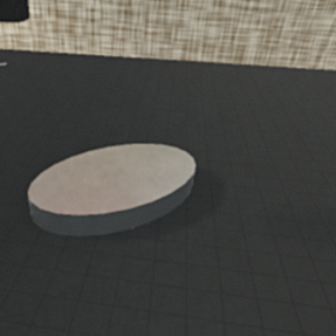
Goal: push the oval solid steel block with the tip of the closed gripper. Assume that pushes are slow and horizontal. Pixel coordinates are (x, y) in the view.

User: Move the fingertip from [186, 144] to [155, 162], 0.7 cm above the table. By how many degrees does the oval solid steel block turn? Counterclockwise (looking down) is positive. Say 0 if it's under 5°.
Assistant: 0
